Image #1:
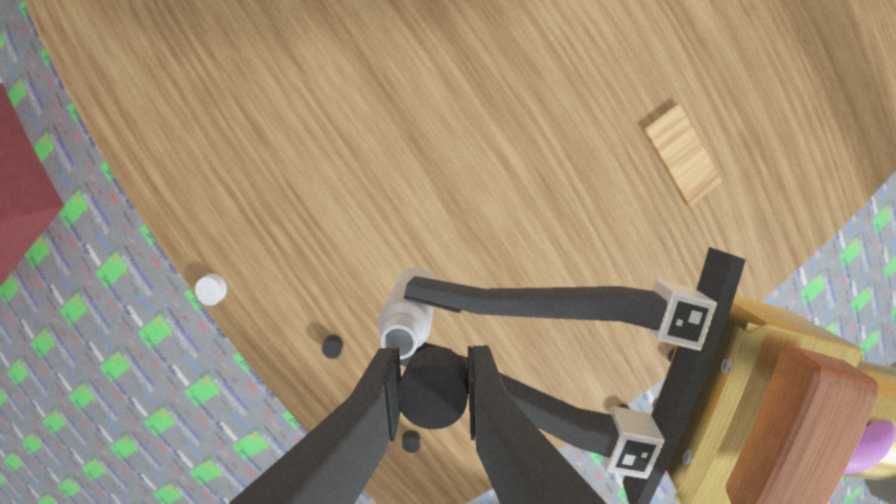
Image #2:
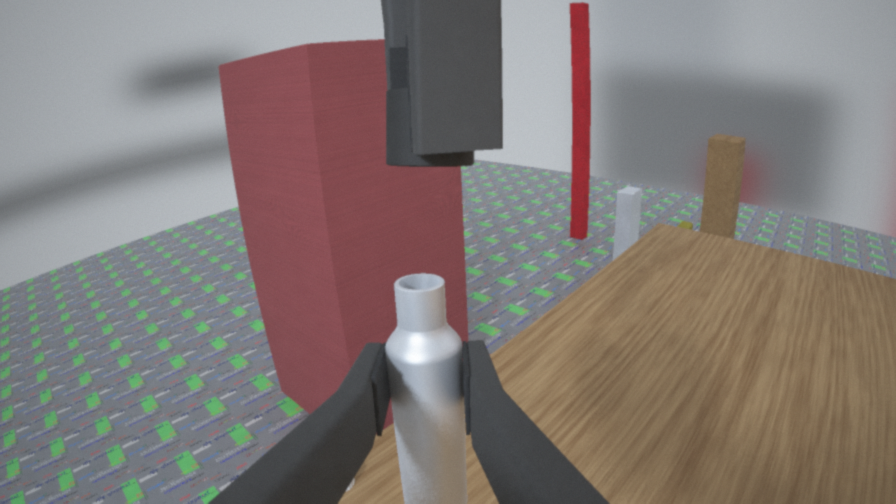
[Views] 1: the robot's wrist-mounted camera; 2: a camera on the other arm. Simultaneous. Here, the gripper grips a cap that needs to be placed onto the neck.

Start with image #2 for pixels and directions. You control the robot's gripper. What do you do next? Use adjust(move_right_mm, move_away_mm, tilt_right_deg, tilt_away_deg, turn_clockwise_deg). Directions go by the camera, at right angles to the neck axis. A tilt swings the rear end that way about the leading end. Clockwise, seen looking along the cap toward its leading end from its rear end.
adjust(-3.5, 12.3, -3, -4, 0)
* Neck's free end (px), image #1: (398, 342)
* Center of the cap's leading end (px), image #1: (437, 376)
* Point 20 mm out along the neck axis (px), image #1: (390, 369)
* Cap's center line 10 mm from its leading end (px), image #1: (433, 392)
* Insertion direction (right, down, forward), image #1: [0.02, -0.18, 0.98]
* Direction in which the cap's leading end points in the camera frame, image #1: [0.07, -0.11, 0.99]
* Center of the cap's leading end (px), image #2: (430, 164)
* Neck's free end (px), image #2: (419, 281)
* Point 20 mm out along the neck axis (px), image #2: (413, 192)
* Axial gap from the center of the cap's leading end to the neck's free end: 27.1 mm
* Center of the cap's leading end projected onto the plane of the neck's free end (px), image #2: (437, 302)
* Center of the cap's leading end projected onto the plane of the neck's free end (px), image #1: (440, 339)
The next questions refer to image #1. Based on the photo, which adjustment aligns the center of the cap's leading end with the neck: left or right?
Left
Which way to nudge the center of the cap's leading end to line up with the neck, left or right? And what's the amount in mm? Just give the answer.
12.2 mm left
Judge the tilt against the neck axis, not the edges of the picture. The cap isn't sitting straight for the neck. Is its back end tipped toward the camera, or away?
Toward
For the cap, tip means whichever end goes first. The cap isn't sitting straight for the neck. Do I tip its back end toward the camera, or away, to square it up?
Away
